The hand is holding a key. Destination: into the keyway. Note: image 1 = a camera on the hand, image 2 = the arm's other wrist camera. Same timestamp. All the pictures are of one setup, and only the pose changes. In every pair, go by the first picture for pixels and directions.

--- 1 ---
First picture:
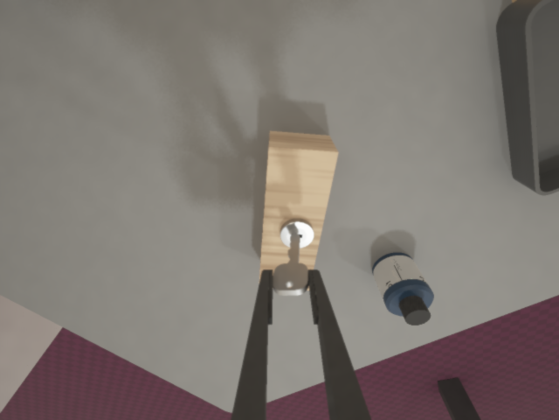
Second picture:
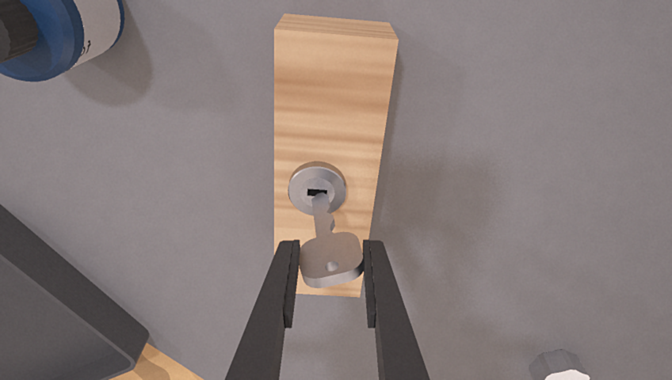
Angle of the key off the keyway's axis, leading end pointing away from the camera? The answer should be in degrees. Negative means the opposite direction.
0

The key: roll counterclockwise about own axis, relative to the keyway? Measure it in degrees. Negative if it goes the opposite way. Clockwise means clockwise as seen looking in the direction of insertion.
15

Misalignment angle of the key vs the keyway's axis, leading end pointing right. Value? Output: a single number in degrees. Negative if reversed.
7
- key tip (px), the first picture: [295, 234]
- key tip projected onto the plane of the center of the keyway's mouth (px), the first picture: [295, 234]
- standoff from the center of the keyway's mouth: 0.3 mm

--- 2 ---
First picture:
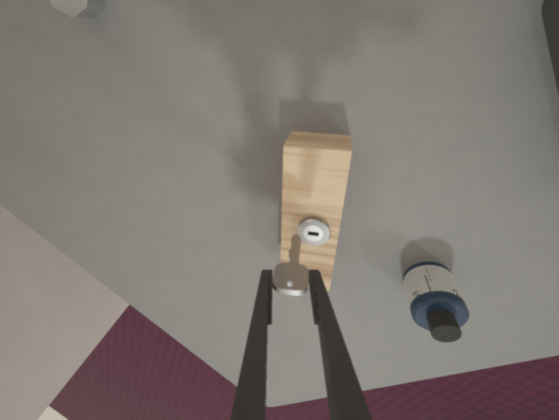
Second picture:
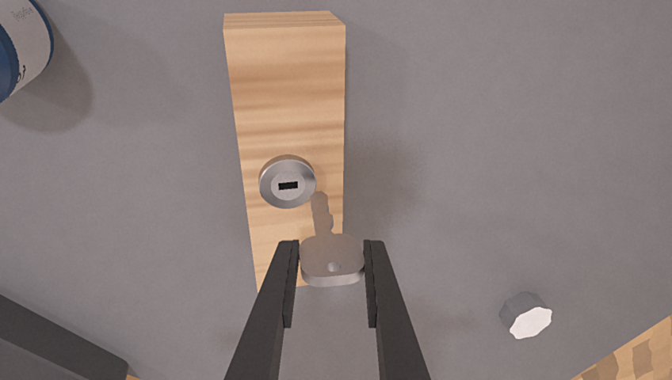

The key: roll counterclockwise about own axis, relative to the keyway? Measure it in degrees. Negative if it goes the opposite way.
0

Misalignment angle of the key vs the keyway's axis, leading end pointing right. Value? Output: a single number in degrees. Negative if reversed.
-4
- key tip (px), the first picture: [296, 235]
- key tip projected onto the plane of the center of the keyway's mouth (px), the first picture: [297, 229]
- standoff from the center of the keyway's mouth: 6.2 mm

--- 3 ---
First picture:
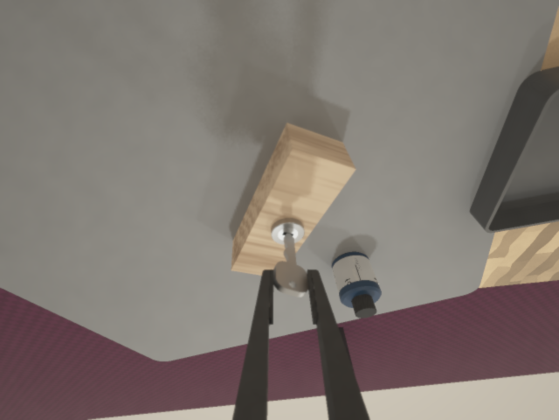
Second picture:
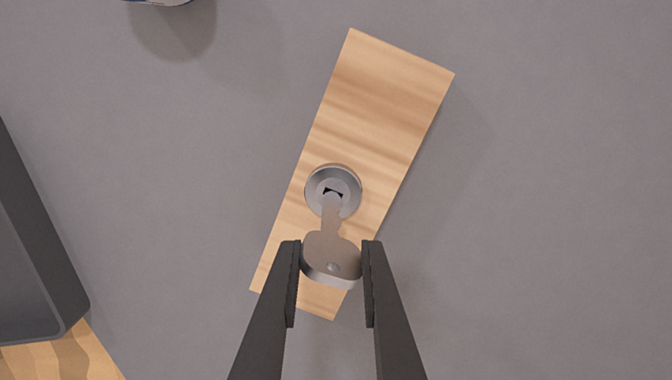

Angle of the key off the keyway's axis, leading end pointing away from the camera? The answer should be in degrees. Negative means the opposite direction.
11

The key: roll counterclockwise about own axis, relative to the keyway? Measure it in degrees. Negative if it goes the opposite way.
0

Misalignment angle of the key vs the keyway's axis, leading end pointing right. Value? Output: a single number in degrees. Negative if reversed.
3
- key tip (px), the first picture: [288, 235]
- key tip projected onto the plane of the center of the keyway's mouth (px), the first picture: [287, 234]
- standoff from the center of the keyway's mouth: 0.5 mm

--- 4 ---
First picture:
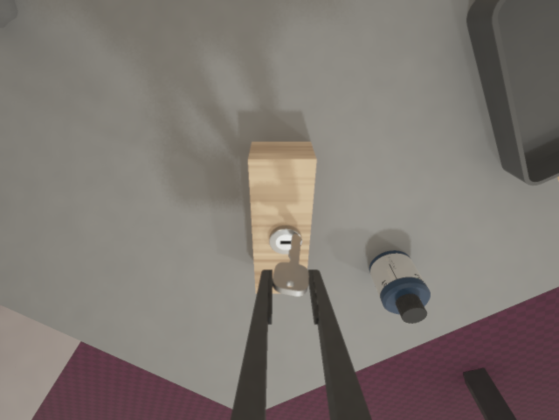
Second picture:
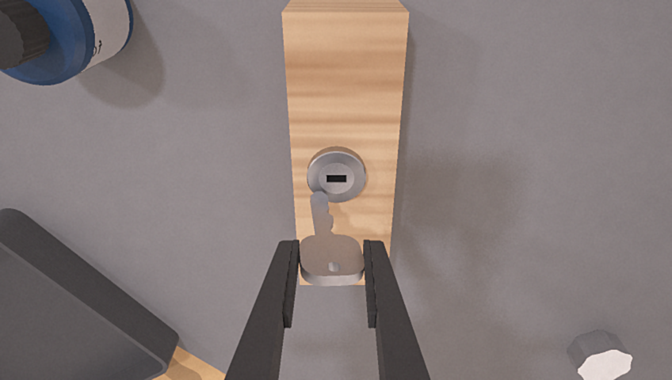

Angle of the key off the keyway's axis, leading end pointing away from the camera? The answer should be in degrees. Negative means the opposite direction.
1

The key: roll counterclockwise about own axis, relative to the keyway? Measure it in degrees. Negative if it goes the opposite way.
-5

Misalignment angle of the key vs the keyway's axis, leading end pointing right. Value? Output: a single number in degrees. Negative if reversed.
8
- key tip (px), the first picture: [296, 235]
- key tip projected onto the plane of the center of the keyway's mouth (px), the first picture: [296, 234]
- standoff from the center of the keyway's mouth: 0.7 mm

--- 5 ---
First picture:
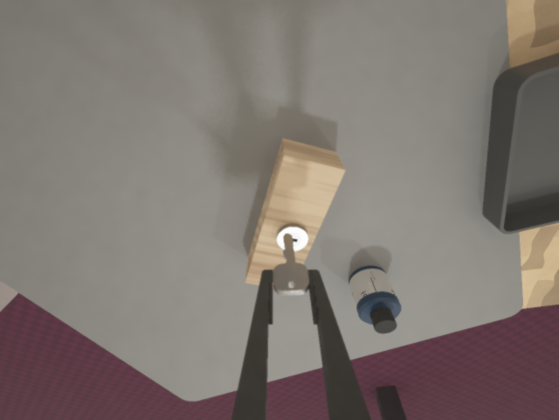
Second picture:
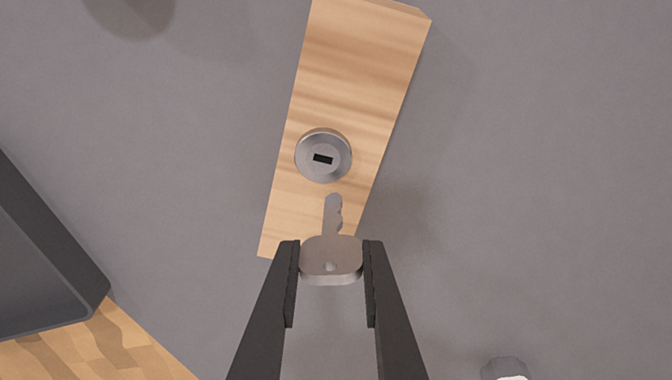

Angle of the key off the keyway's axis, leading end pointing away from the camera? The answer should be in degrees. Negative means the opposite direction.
-1

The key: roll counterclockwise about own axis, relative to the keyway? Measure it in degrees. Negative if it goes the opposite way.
18

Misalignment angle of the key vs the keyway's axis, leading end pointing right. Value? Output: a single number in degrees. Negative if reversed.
-1
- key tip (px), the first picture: [286, 234]
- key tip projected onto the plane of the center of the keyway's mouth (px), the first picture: [286, 226]
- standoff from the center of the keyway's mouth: 7.9 mm
